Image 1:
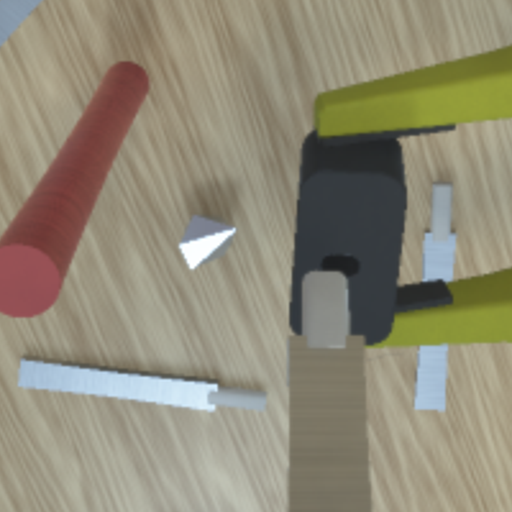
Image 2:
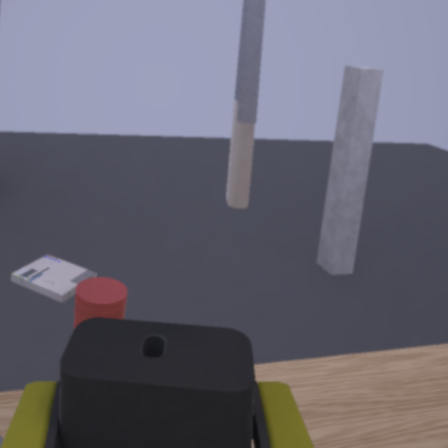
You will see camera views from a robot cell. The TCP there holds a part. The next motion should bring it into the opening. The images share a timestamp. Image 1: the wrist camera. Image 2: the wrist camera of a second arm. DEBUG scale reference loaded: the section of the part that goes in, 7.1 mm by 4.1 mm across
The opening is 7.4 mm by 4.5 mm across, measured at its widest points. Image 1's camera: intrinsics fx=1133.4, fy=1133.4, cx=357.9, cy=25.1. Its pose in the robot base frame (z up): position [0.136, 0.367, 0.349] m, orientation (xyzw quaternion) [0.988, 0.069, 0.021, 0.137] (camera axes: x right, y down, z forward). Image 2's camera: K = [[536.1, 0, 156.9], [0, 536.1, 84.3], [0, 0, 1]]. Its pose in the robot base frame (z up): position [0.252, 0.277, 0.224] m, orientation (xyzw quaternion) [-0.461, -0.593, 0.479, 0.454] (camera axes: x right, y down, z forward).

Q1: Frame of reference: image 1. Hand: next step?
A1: Swing the part's back end 2° away from the camera, pivoting on its leading end. Twist it 3° clockwise, as seen from its back end. Move the part 2.6 mm right and 15.9 mm away from the camera. Then push it straight in.
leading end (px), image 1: [324, 281]
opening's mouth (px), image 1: [340, 266]
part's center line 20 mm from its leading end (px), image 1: [326, 355]
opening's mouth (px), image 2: [153, 345]
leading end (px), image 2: [236, 202]
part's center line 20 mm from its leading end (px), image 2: [245, 104]
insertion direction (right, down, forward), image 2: [-0.02, 0.99, 0.12]
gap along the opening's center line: 29.7 mm
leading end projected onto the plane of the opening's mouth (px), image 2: [230, 340]
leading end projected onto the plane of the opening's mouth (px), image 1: [326, 191]
